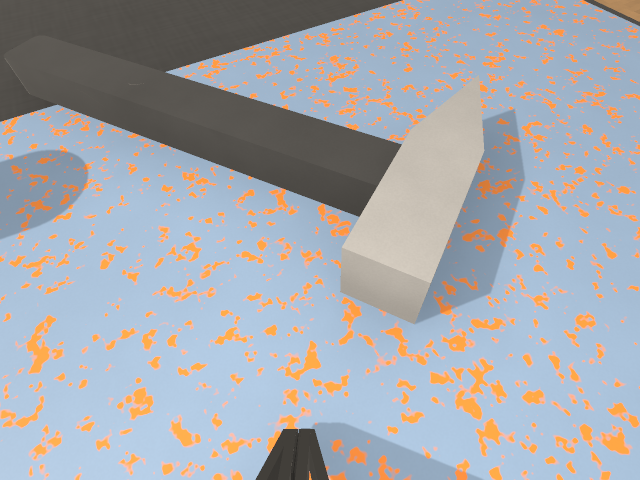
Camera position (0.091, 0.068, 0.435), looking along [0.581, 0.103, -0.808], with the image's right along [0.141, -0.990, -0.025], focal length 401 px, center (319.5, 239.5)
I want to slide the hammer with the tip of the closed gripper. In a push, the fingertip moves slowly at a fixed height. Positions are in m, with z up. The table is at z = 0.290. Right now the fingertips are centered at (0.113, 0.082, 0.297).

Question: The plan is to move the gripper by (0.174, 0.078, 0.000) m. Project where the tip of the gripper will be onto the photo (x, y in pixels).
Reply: (219, 94)

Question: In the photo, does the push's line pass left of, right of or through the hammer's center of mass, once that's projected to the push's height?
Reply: Left of it

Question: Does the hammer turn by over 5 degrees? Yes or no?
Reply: Yes

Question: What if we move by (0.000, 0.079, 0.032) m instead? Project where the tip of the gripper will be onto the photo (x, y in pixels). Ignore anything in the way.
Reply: (2, 372)

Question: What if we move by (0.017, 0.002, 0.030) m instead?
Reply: (294, 350)

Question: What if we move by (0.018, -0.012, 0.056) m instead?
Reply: (349, 312)
